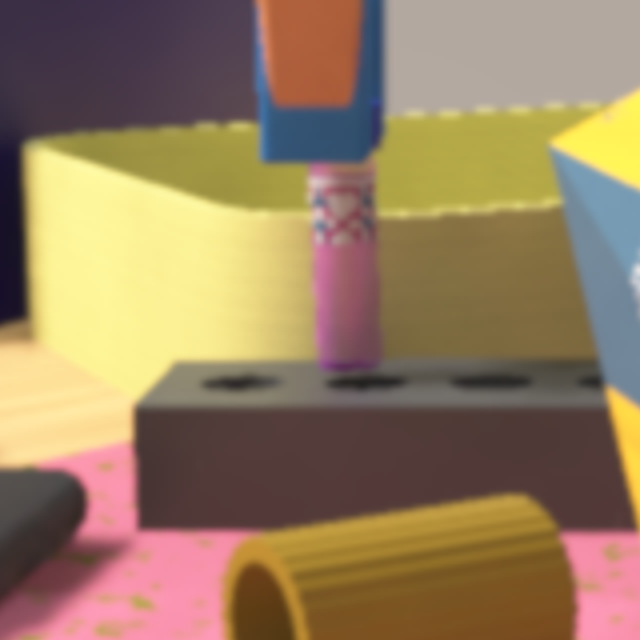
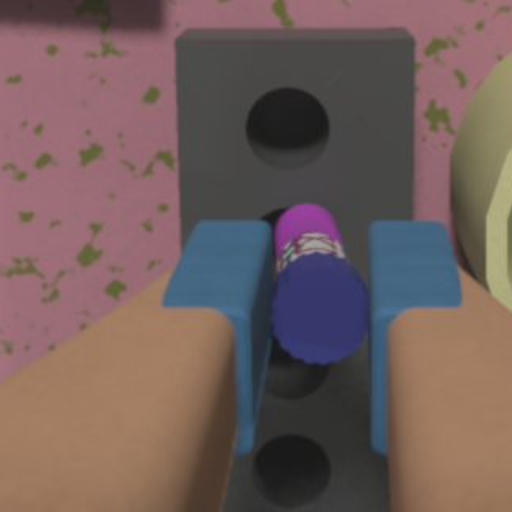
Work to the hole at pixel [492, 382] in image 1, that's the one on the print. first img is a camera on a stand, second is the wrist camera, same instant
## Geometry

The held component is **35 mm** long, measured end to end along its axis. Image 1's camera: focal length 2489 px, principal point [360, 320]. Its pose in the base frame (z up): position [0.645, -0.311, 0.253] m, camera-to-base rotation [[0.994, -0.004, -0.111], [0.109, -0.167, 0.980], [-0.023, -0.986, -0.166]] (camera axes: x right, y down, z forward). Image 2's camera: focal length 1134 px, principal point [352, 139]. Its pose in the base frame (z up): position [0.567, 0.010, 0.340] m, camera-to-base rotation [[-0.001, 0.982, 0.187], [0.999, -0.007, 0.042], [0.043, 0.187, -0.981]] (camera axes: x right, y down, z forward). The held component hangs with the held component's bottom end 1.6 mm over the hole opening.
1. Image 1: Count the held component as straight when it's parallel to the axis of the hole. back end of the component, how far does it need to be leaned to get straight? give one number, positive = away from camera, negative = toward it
-3°

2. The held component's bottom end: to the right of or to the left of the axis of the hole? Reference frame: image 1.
Left

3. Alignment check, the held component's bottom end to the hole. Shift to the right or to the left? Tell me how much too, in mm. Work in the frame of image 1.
19 mm right

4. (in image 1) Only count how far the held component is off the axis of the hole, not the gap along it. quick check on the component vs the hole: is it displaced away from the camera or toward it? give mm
away from the camera, 4 mm
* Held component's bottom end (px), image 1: [350, 367]
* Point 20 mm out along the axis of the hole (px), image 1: [489, 230]
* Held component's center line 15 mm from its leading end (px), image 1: [345, 253]
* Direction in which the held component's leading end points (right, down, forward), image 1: [0.04, 0.99, 0.12]
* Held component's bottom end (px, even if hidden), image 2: [306, 233]
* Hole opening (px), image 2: [290, 361]
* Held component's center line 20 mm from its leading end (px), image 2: [314, 275]
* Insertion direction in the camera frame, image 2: [-0.04, -0.19, 0.98]
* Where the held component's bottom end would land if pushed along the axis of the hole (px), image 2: [306, 230]
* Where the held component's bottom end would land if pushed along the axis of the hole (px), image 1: [350, 379]
